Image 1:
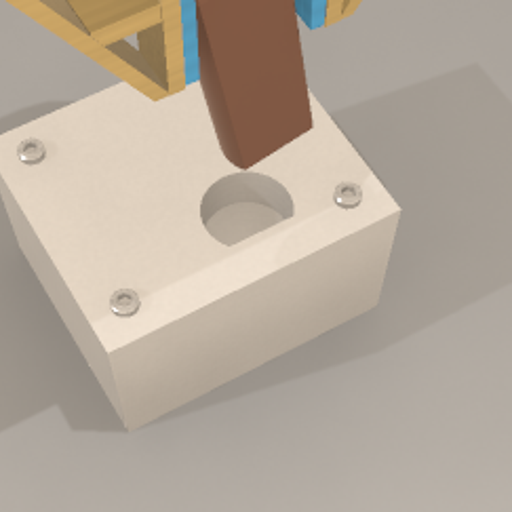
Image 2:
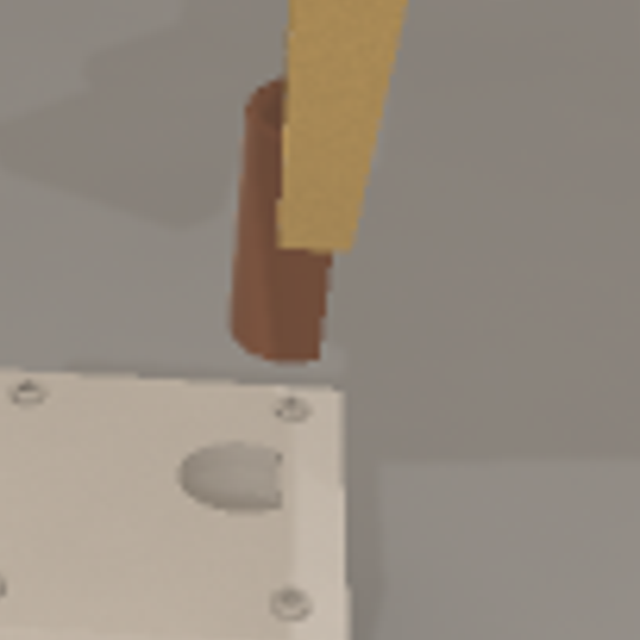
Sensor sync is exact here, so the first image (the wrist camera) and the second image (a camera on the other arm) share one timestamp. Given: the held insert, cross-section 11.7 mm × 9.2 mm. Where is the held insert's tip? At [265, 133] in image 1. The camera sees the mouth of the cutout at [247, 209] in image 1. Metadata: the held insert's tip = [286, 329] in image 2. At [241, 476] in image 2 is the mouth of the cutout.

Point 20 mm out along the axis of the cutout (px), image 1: [248, 103]
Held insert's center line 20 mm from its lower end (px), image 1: [237, 10]
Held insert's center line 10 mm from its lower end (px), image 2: [294, 253]
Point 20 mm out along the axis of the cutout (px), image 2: [253, 312]
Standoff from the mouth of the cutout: 17.9 mm
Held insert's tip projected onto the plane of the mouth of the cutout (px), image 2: [273, 476]
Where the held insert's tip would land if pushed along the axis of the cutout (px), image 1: [262, 225]
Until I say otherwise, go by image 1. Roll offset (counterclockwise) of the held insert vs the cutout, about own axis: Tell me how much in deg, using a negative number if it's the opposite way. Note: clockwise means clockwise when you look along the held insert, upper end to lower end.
0
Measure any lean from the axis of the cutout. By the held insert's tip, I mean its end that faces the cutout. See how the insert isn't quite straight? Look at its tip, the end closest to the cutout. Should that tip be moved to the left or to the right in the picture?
Left
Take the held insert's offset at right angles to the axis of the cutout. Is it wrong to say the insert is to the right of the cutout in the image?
No
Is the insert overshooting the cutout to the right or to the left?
right
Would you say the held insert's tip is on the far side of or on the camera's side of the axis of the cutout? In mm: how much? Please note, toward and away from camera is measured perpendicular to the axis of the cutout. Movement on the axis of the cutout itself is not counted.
Camera's side, 2.7 mm
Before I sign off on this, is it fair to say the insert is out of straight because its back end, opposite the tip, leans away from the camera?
No
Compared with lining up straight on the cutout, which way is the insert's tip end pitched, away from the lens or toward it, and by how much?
Away from the lens, 6°
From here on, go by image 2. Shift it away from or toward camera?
Toward
